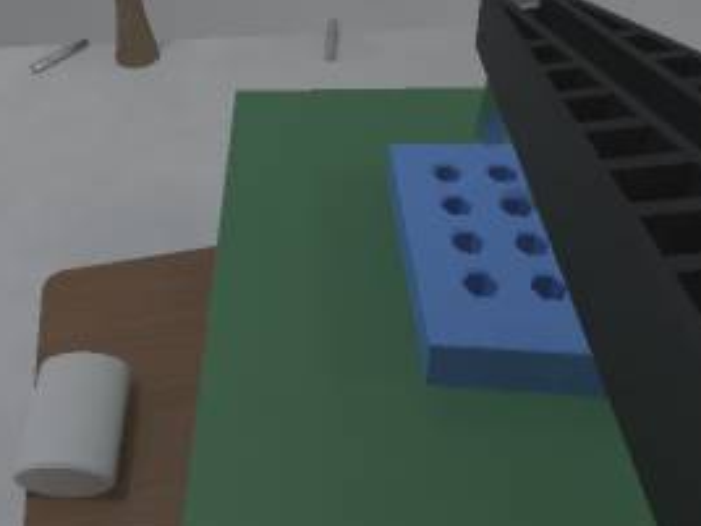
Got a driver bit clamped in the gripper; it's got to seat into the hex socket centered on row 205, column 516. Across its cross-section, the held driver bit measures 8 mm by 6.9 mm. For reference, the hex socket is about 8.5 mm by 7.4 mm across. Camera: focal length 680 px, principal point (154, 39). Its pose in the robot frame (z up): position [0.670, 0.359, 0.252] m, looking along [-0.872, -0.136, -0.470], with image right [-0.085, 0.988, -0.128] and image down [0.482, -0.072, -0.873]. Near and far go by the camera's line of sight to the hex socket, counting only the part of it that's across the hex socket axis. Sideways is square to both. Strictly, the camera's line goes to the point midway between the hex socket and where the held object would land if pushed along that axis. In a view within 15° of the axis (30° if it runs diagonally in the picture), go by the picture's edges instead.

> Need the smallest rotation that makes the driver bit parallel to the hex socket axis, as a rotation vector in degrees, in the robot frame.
[-3, -16, 0]

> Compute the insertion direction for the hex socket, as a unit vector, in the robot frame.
[0.00, 0.00, -1.00]

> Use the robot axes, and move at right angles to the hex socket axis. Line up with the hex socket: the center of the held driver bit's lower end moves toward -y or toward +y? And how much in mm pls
+y, 8 mm

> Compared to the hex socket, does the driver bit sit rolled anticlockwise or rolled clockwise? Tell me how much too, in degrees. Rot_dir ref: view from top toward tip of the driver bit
Hard to tell from this view: somewhere between 2° anticlockwise and 35° anticlockwise. I'd look again from closer, or from another side.

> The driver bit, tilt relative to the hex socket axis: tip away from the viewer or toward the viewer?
away

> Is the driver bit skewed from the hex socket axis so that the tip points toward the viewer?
no

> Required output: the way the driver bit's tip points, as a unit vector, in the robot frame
[-0.28, 0.04, -0.96]

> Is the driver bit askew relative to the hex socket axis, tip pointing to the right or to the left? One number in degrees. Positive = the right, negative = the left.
-4

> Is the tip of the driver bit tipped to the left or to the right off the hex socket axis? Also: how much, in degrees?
left, 4°

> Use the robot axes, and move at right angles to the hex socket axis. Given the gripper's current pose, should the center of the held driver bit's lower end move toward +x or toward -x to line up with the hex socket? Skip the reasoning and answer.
+x
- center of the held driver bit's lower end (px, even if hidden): (488, 135)
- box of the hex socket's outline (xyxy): [500, 195, 532, 214]
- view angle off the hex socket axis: 50°
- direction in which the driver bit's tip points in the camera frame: [0.19, 0.70, 0.69]
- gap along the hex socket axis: 22 mm
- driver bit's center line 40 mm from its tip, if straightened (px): (505, 4)
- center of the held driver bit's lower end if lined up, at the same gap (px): (526, 141)
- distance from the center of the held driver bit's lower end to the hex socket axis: 9 mm
